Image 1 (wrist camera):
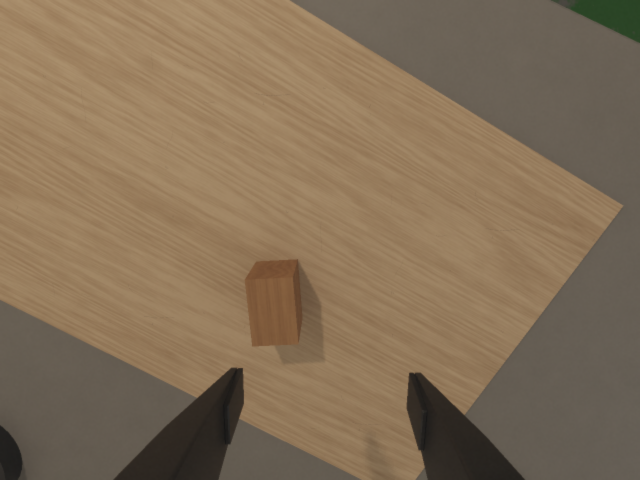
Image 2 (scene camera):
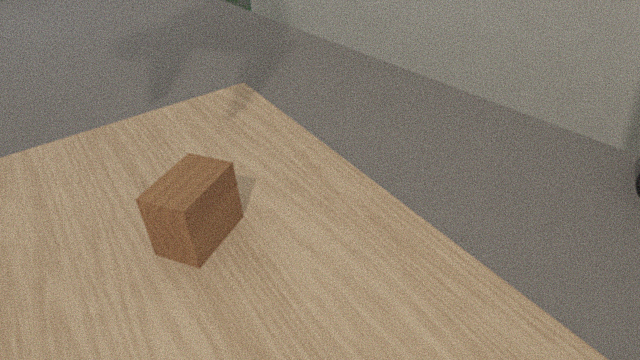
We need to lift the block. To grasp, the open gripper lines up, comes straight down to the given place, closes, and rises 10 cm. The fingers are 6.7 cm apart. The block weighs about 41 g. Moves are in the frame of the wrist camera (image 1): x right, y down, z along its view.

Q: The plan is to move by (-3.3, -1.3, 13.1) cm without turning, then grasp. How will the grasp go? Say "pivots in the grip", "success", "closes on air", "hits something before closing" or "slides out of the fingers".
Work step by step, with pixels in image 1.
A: Open fingertips: (232, 303) and (323, 305)
Their height above the table: 2.1 cm
Way in: clear.
The fingers overlap it by 2.2 cm from their tips.
Width at the pads: 3.3 cm
Once gripped, the pads press on it head-on.
Weight: about 41 g
Center of mass: (276, 300), 0.3 cm horizontally from the middle of where it's gripped
The pads can hold that.
Answer: success
